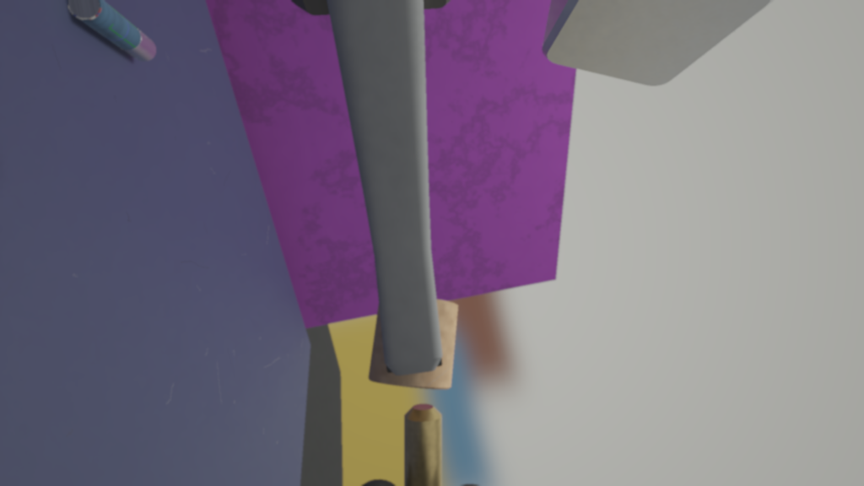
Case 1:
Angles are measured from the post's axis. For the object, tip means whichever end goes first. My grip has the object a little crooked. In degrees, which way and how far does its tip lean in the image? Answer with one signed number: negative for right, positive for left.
6°
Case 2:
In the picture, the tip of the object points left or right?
left
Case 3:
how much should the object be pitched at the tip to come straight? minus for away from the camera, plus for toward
-10°
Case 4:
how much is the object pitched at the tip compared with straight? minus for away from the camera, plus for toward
+10°
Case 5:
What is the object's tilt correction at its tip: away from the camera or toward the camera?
The tip needs 10° away from the camera.
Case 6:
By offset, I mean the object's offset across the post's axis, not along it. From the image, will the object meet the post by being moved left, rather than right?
No
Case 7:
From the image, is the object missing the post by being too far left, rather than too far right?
Yes
